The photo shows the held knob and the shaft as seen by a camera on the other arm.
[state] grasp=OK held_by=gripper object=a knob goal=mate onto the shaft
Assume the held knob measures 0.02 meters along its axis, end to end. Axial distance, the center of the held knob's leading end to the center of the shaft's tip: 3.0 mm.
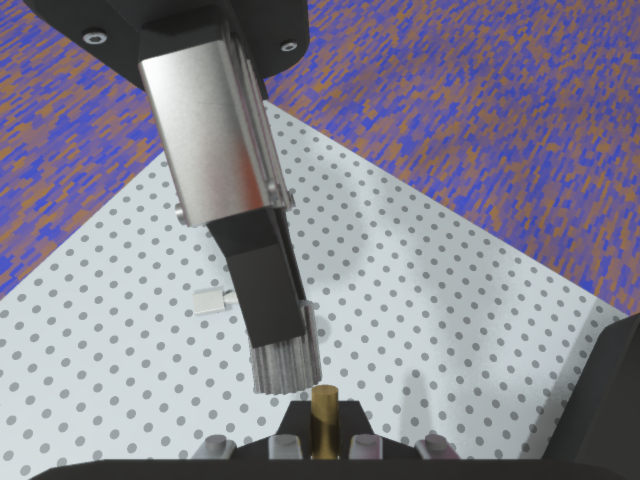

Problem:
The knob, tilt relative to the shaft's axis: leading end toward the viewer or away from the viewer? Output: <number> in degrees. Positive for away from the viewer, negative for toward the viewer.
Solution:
-2
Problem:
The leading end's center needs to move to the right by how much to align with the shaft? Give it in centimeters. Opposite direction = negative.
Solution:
0.98
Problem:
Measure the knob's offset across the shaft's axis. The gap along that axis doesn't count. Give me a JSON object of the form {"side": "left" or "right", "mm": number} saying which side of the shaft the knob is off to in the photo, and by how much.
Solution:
{"side": "left", "mm": 9.8}
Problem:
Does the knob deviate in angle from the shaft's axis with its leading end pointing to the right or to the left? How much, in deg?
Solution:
right, 7°
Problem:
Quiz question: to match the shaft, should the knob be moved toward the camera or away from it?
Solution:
Away from it
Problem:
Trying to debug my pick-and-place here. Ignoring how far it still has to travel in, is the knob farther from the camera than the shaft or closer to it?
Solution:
Closer
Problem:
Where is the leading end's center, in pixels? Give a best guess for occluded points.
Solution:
x=288, y=382
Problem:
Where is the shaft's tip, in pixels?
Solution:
x=324, y=389
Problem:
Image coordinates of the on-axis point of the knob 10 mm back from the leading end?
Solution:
x=284, y=345
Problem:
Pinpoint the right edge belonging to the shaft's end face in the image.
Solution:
x=338, y=389
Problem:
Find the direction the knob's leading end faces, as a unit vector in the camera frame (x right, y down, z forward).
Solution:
[0.13, 0.99, 0.02]
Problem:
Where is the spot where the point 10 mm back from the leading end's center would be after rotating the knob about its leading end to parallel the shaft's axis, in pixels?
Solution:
x=288, y=345
